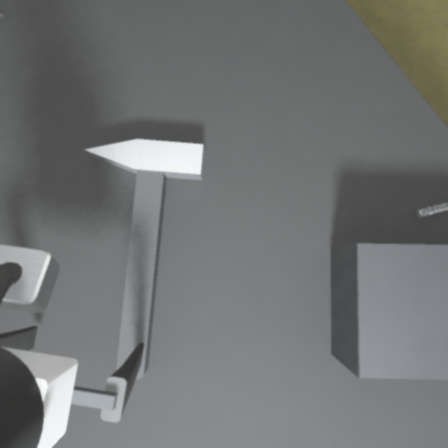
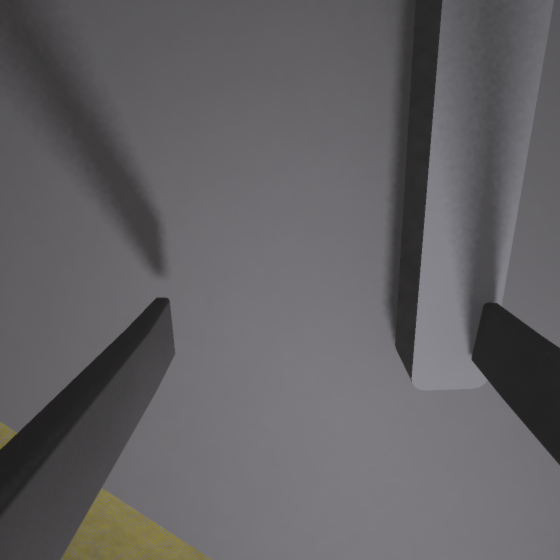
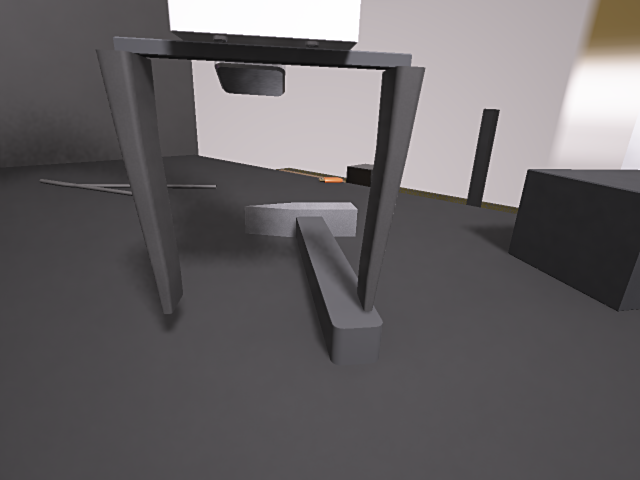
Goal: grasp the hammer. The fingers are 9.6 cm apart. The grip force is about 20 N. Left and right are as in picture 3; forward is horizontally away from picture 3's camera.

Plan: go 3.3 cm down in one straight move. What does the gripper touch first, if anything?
The hammer
